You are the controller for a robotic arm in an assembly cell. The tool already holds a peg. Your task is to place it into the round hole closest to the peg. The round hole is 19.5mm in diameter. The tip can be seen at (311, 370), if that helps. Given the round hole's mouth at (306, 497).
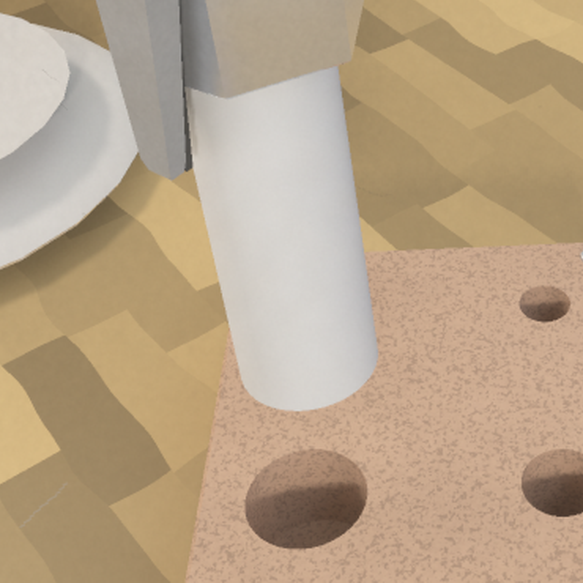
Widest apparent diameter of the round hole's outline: 125 px
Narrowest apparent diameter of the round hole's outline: 97 px
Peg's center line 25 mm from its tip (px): (286, 231)
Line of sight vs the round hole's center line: 38.0°
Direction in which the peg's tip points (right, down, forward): [0.01, 0.82, 0.57]
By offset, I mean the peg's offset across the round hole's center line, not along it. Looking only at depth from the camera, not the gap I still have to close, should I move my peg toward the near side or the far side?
Toward the far side.
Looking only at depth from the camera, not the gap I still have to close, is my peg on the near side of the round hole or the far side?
It's on the near side.
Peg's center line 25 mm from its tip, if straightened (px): (292, 237)
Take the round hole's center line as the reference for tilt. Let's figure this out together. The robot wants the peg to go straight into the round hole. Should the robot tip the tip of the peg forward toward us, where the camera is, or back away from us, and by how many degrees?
Back away from us, 3.2 degrees.
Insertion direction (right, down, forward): [-0.03, 0.80, 0.60]
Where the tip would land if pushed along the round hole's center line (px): (334, 531)
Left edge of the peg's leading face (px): (257, 382)
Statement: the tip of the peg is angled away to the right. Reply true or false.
true
